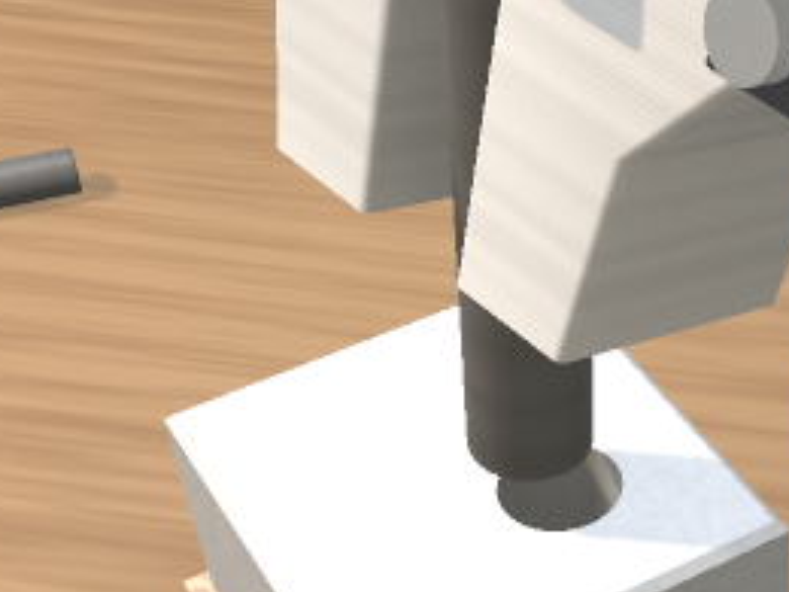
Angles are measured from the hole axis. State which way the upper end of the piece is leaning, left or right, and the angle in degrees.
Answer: Right, 4 degrees

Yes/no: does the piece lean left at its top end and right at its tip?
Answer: no

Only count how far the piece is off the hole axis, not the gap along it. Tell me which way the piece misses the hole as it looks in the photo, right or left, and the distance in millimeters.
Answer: Left, 2 millimeters

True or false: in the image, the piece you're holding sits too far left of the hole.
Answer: True
